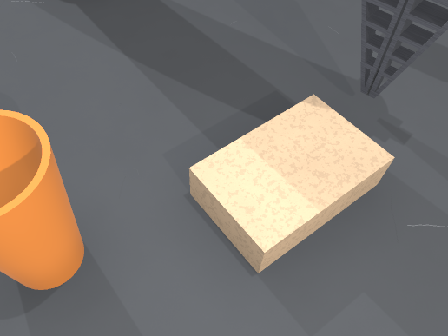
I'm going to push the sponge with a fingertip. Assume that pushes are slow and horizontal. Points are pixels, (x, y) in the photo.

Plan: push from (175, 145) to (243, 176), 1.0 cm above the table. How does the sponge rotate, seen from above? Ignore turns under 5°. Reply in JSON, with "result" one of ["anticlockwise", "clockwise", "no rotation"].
{"result": "anticlockwise"}

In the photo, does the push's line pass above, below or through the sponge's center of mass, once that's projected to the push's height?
Below it

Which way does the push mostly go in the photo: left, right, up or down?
right
